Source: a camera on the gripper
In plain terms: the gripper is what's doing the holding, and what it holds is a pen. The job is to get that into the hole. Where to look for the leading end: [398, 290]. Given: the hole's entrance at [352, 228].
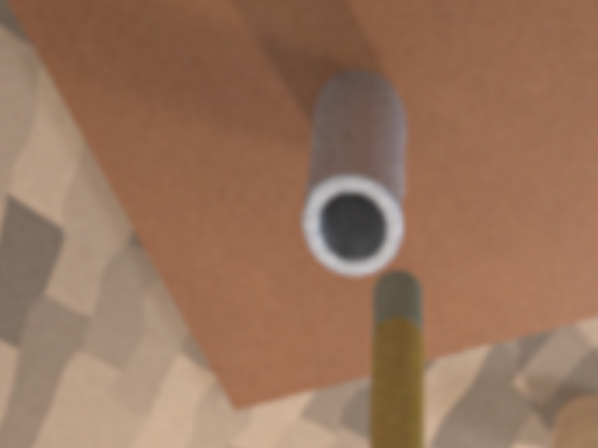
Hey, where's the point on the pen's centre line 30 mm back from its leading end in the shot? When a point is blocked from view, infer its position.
[397, 413]
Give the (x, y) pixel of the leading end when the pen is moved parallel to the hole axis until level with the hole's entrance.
[399, 238]
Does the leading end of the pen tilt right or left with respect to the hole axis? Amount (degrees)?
left, 1 deg
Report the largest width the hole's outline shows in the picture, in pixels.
73 px
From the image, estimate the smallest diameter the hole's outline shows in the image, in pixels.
67 px
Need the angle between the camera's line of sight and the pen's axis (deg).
33 deg
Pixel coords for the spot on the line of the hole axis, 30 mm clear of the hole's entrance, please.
[343, 341]
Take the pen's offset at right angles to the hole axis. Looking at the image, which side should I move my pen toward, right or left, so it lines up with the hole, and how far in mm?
Left, 8.2 mm
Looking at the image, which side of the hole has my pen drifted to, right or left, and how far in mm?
Right, 8.2 mm
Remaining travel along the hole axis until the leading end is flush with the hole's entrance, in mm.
14.5 mm
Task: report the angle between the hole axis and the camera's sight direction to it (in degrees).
30 deg
